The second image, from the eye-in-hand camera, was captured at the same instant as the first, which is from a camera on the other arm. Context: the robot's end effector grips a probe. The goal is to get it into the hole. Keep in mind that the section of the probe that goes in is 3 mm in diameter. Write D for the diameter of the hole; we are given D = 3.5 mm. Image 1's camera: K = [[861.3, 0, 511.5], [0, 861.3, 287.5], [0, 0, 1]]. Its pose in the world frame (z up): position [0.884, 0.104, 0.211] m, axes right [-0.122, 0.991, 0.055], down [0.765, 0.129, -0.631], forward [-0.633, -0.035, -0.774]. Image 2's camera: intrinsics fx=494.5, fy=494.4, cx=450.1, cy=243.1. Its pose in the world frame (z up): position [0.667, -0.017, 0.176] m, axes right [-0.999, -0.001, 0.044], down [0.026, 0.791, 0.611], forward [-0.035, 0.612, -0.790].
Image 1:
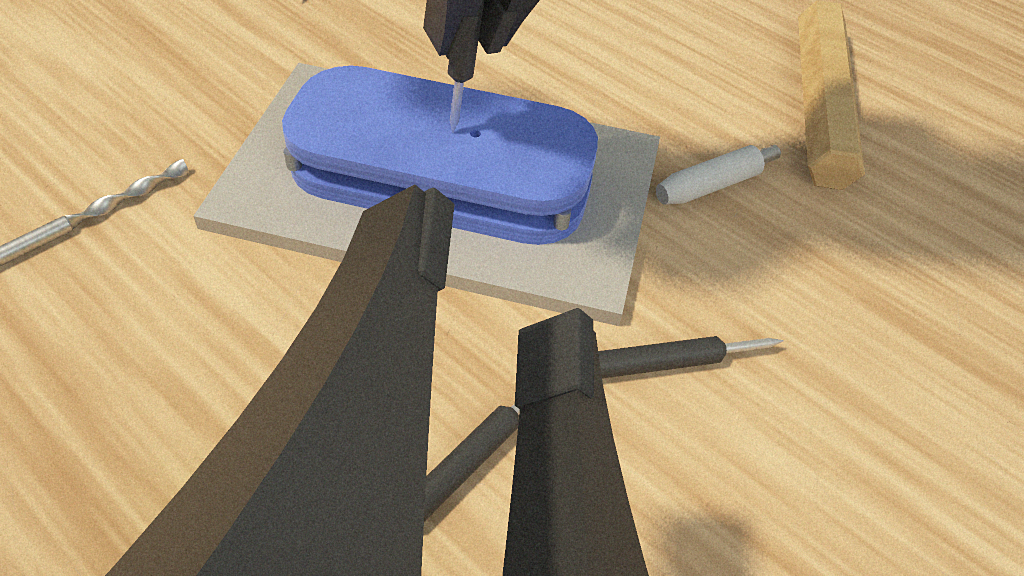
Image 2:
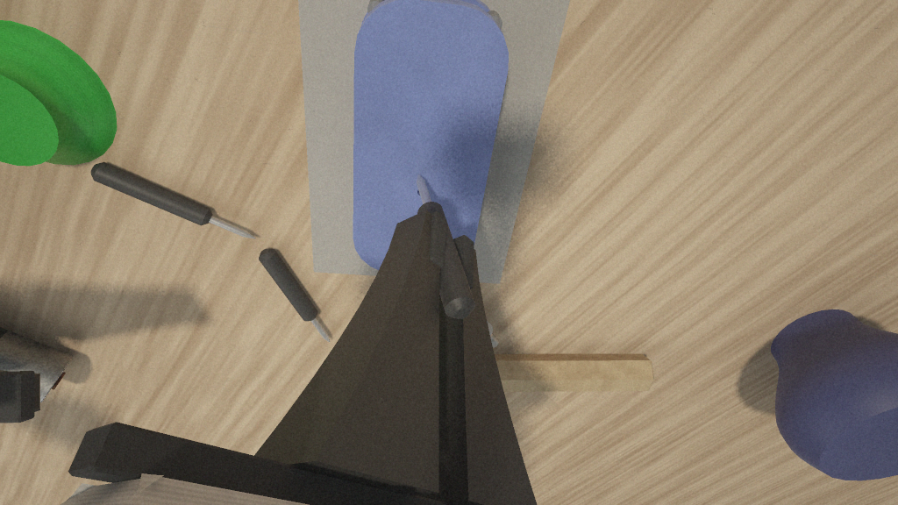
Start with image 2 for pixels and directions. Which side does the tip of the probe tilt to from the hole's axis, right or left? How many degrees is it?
10° left
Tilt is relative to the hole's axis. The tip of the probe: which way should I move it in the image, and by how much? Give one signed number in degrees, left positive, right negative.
-10°
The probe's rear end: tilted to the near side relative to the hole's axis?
No
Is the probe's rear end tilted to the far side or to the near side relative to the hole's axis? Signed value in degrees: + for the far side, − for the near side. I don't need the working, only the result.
4
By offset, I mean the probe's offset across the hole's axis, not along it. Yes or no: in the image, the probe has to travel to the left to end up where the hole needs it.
No
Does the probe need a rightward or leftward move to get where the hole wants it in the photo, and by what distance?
Rightward, 1.4 mm
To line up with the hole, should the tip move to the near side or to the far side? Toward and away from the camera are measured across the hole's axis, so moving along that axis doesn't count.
Far side
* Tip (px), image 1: (452, 132)
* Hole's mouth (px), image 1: (475, 133)
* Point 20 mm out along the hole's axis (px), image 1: (476, 83)
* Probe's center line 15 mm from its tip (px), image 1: (458, 91)
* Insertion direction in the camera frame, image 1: [-0.05, 0.63, 0.77]
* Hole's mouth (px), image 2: (422, 192)
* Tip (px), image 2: (418, 174)
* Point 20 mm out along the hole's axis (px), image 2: (422, 224)
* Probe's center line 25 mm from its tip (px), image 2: (432, 219)
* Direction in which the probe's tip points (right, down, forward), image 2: [-0.22, -0.66, 0.72]
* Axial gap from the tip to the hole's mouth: 0.2 mm
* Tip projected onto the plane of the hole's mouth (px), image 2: (418, 174)
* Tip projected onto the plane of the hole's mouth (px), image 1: (452, 133)
